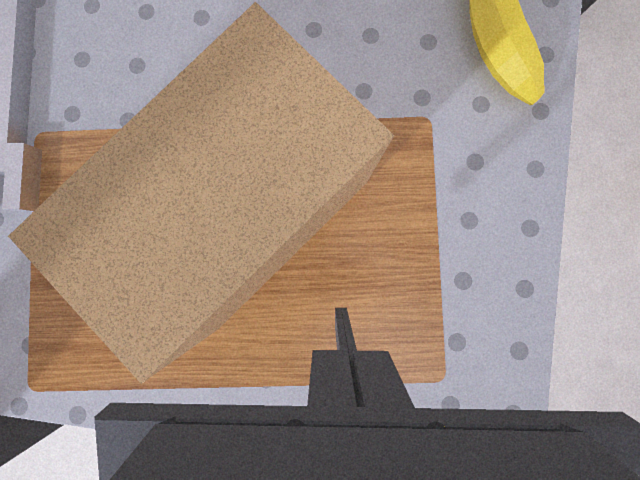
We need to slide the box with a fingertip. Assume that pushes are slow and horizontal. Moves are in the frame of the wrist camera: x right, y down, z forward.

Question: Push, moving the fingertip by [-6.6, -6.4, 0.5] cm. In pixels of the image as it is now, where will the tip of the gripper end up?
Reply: [237, 213]

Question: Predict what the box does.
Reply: It slides along with almost no turn.
